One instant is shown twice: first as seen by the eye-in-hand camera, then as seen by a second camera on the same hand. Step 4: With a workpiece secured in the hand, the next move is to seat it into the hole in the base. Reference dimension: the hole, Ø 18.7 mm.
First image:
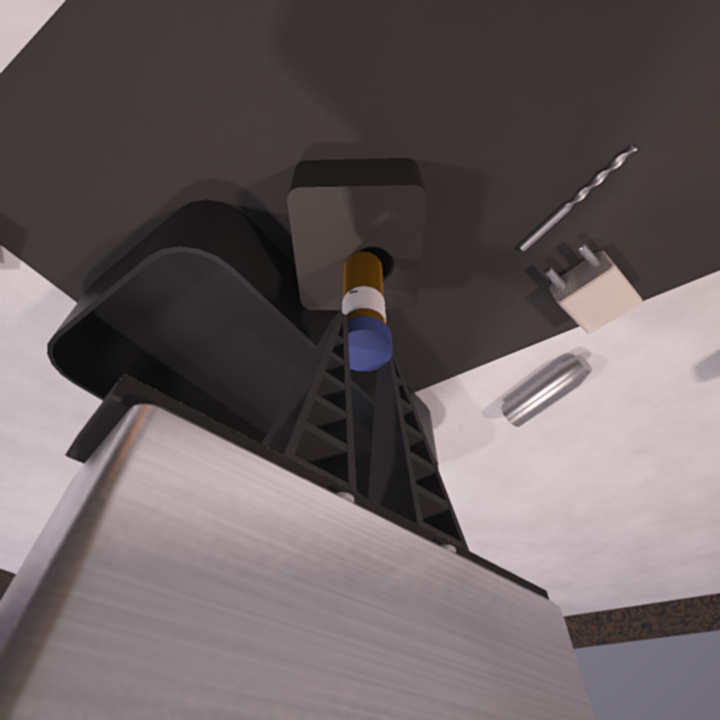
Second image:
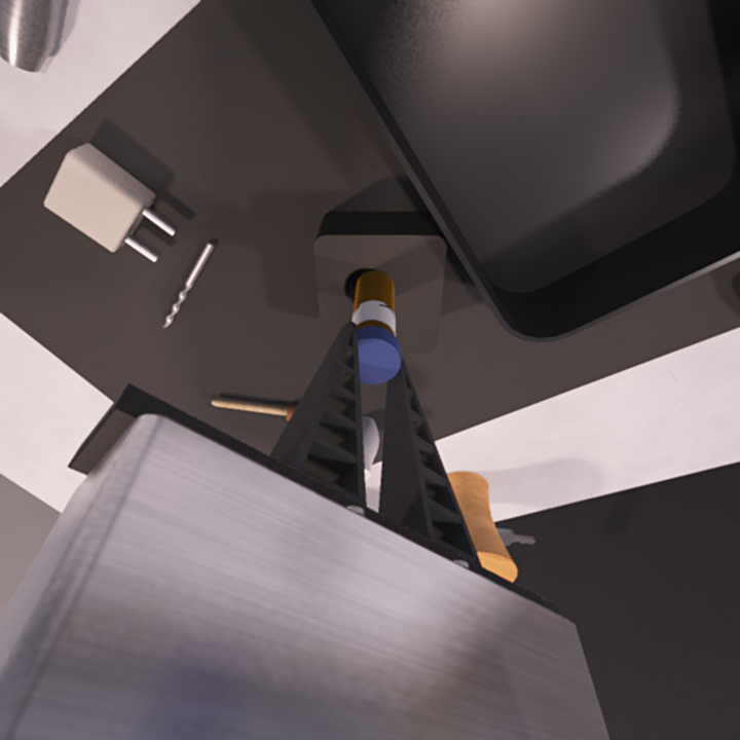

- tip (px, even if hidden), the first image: (362, 267)
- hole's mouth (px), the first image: (372, 265)
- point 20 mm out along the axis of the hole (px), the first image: (373, 290)
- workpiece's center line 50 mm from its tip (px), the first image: (364, 337)
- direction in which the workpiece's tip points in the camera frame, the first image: [-0.01, -0.69, 0.72]
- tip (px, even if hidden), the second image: (375, 286)
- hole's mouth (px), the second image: (365, 287)
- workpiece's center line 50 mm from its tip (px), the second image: (372, 349)
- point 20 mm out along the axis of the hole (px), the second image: (364, 310)
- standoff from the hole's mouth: 0.1 mm
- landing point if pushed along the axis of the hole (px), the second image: (375, 286)
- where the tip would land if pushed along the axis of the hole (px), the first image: (362, 267)
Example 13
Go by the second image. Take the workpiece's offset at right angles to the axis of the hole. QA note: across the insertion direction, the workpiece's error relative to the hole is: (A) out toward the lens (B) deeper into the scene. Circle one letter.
A
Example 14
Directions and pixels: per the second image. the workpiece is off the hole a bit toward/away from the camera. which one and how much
toward, 1.0 mm
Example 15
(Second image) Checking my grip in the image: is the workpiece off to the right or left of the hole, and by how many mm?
Right, 4.4 mm
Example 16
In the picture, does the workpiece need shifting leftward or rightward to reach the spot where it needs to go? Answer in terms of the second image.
It needs shifting leftward.
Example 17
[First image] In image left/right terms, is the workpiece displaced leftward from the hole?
Yes
